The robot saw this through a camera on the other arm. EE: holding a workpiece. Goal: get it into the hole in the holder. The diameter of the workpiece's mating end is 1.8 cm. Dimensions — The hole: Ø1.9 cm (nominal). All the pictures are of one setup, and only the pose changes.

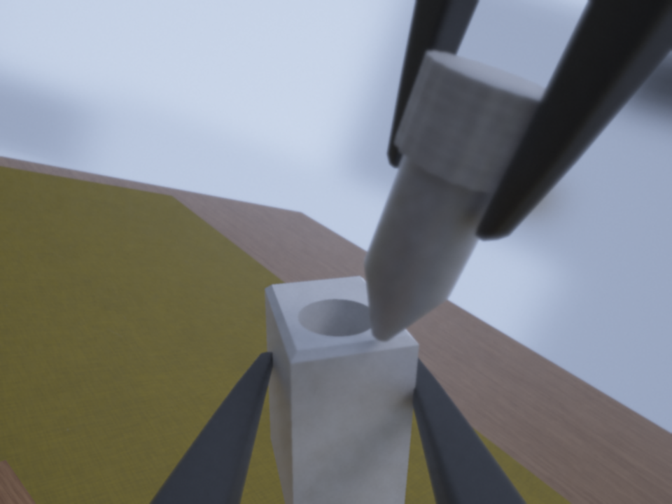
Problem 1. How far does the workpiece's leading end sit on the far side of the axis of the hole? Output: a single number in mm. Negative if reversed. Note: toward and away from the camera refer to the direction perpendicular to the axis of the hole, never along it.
-12
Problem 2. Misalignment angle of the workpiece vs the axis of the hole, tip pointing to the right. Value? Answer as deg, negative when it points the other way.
-15
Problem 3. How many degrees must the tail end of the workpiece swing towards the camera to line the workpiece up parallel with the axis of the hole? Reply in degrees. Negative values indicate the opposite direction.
-11
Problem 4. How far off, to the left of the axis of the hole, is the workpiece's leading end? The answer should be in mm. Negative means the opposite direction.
-10
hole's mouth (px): [337, 316]
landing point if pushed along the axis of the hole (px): [380, 344]
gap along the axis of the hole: 2 mm

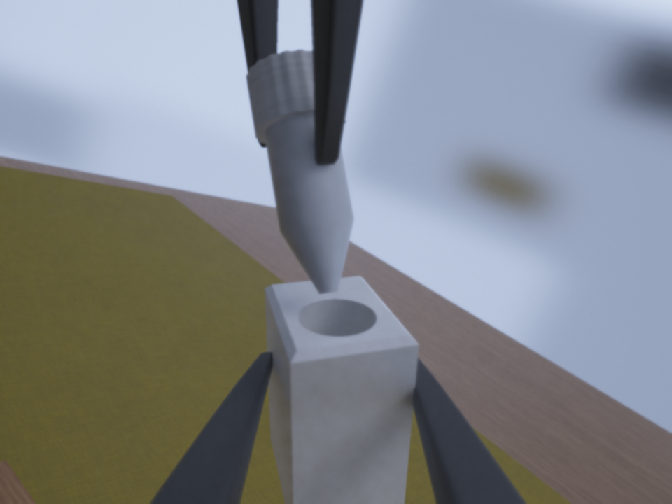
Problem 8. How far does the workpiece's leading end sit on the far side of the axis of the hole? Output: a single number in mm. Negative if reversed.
1
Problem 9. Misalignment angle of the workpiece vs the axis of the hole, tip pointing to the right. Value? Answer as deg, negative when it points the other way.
11
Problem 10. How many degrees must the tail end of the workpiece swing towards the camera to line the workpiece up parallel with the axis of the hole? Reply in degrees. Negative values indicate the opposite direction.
27
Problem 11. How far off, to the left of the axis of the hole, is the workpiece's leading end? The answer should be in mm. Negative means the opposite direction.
2
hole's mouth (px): [337, 316]
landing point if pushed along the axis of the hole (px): [328, 315]
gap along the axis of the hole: 6 mm

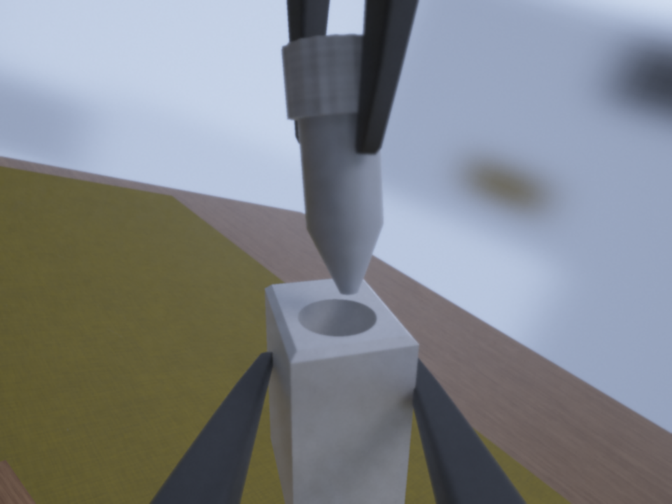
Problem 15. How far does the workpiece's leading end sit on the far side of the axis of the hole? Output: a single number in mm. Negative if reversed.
2
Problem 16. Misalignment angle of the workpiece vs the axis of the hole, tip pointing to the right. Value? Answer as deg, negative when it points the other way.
5
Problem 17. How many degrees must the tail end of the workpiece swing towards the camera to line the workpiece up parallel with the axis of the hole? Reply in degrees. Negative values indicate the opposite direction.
7
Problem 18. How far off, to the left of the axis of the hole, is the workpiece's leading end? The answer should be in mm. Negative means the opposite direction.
-3
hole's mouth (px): [337, 316]
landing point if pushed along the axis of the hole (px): [348, 312]
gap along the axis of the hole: 6 mm

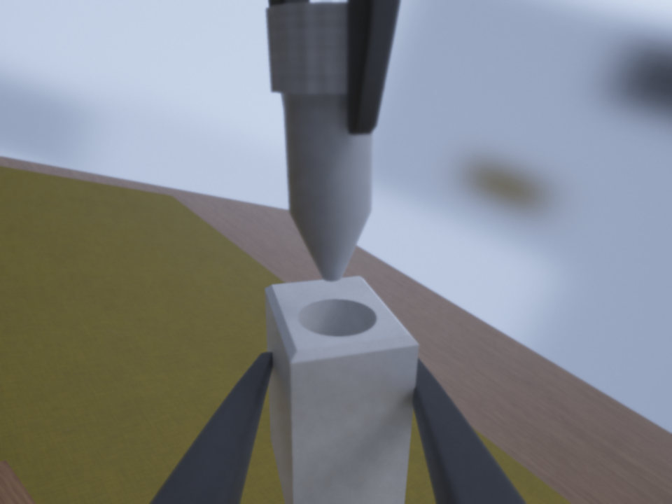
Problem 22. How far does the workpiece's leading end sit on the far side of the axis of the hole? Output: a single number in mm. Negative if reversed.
-1
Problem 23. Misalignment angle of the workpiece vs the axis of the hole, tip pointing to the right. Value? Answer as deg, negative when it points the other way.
2
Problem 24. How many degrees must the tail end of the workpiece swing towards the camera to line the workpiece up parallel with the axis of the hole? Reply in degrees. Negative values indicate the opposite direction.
-1
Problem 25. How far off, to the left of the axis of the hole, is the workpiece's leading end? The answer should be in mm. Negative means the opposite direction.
1
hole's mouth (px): [337, 316]
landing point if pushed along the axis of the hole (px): [331, 318]
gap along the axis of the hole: 11 mm

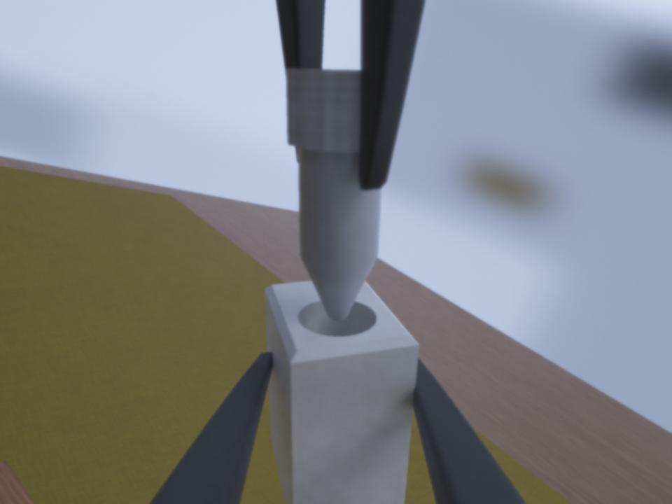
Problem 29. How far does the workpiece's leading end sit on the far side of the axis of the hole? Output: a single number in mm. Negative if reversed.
0
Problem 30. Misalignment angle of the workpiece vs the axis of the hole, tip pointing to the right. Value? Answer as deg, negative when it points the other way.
0
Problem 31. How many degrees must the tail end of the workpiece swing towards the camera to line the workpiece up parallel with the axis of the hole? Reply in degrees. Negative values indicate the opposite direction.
0
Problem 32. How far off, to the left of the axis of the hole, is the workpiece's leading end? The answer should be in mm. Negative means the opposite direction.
0
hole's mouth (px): [337, 316]
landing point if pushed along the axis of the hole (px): [337, 316]
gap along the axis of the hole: 0 mm

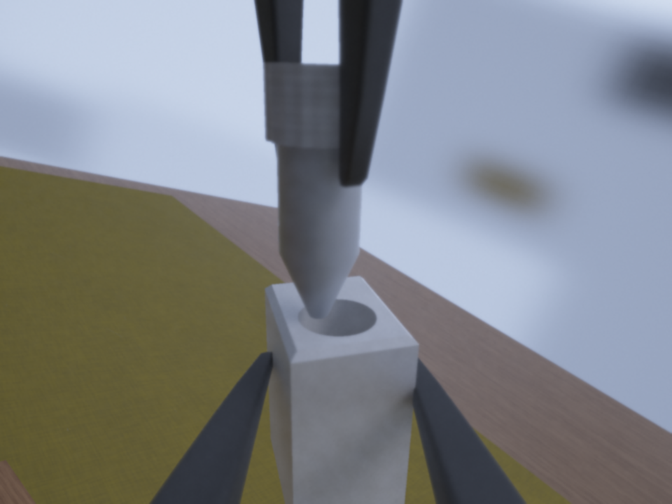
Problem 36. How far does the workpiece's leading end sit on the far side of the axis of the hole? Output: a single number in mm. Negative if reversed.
-1
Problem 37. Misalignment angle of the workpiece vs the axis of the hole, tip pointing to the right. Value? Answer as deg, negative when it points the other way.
0
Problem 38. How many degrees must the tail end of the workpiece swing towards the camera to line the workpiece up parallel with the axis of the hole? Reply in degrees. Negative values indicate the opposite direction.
-1
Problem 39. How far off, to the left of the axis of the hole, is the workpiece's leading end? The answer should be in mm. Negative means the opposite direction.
5
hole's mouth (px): [337, 316]
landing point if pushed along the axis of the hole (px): [318, 318]
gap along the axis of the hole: 1 mm

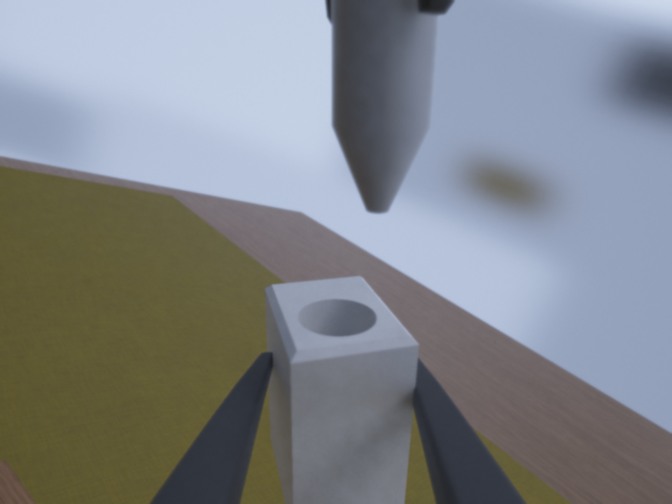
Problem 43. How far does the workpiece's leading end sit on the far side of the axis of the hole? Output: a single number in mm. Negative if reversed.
-10
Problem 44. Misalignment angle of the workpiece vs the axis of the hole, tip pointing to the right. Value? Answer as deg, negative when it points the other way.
1
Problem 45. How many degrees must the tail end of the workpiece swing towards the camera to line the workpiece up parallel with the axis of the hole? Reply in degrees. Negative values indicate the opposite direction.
-2
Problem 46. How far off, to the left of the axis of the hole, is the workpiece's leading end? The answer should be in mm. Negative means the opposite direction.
-8
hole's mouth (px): [337, 316]
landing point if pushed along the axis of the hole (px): [370, 339]
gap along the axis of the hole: 29 mm

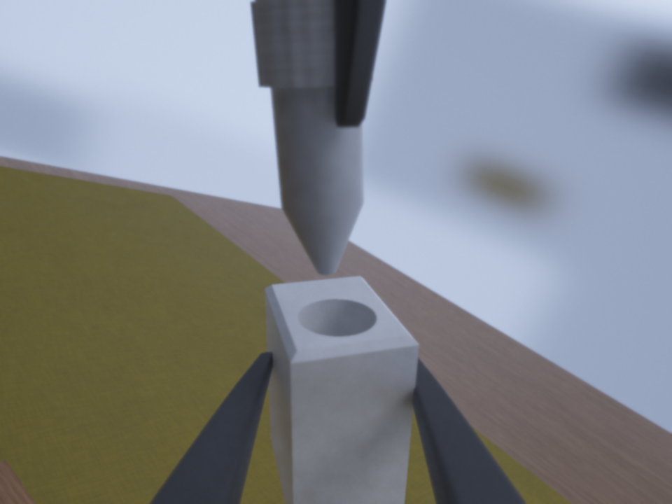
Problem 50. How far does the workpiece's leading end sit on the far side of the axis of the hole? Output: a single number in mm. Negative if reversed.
-1
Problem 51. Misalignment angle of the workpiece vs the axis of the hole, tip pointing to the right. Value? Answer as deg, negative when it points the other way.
3
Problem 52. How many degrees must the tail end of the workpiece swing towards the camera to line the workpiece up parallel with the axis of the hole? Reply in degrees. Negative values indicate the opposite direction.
-2
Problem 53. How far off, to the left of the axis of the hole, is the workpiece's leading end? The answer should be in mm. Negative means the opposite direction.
3
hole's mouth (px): [337, 316]
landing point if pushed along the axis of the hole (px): [325, 317]
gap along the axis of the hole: 12 mm
